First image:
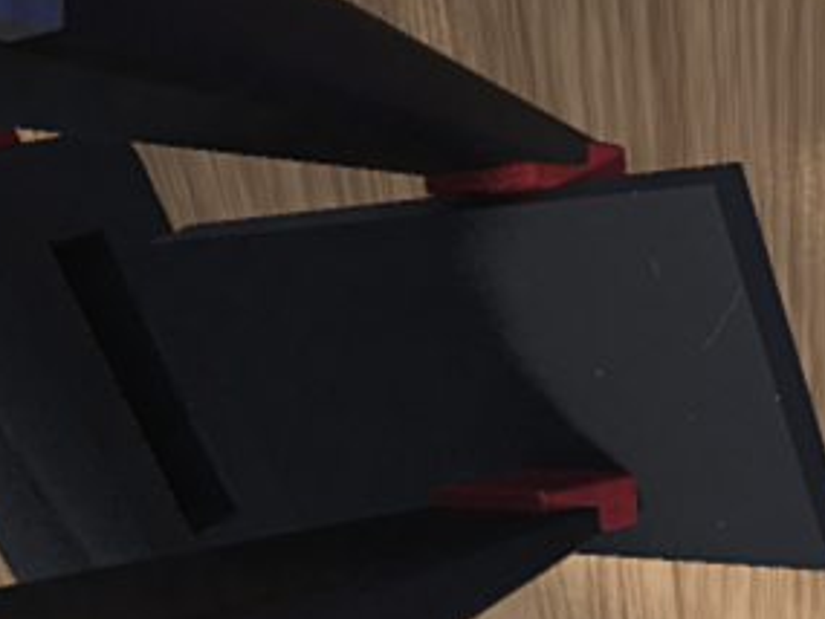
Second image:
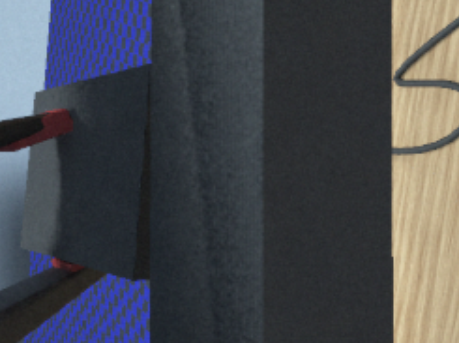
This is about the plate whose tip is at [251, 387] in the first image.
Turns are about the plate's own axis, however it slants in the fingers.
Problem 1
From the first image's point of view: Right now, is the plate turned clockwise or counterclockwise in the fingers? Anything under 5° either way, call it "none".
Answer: Counterclockwise

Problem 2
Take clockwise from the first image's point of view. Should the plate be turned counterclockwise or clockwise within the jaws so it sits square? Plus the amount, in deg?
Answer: Clockwise, 27°
